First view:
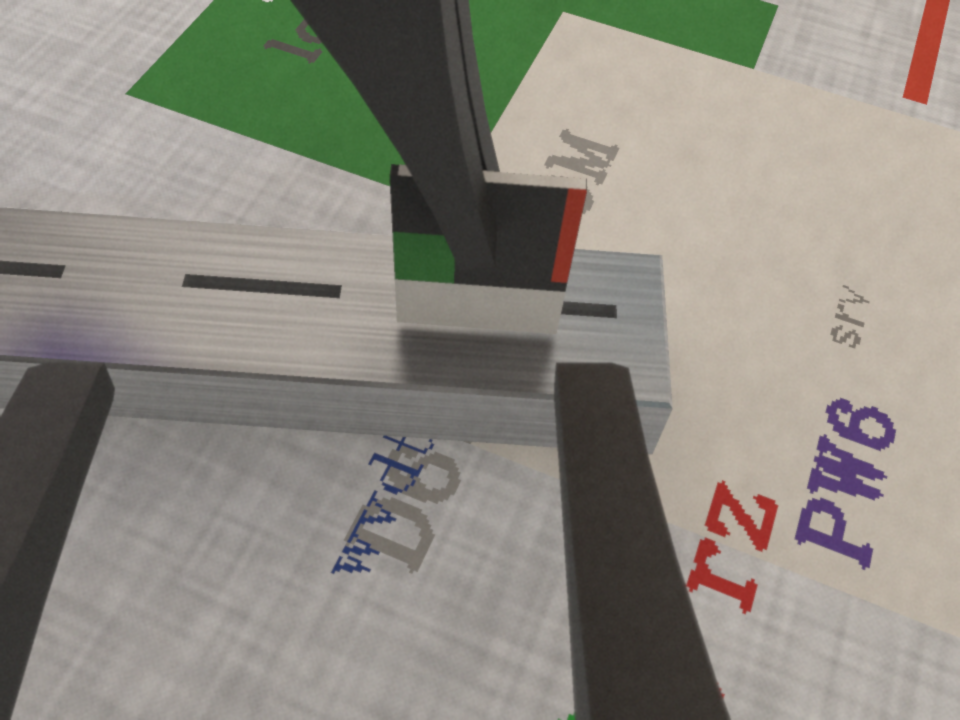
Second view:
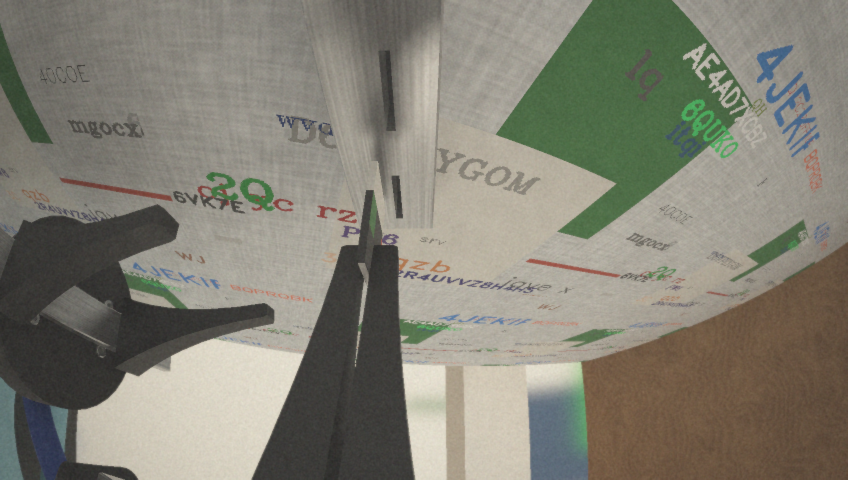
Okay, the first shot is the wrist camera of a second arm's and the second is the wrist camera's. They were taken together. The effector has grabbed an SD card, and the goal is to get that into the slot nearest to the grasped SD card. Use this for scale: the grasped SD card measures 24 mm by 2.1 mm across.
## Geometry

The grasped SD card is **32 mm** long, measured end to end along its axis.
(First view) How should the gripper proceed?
Move the SD card 9.0 mm to the right and 6.0 mm further from the camera. Then guide it straight in.
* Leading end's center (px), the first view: (477, 323)
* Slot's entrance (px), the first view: (538, 306)
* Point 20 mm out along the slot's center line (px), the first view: (552, 220)
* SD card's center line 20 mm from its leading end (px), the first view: (483, 239)
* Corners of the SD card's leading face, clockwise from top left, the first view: (398, 311), (556, 323), (556, 334), (396, 322)
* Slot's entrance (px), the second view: (397, 199)
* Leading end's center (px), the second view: (378, 186)
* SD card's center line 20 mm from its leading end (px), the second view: (372, 241)
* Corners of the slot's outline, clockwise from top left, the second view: (391, 175), (399, 175), (403, 218), (396, 218)
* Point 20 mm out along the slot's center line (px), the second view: (395, 250)
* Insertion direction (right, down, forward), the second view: [0.00, -0.88, 0.48]
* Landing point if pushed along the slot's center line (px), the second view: (379, 181)
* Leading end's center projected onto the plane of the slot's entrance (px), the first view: (476, 330)
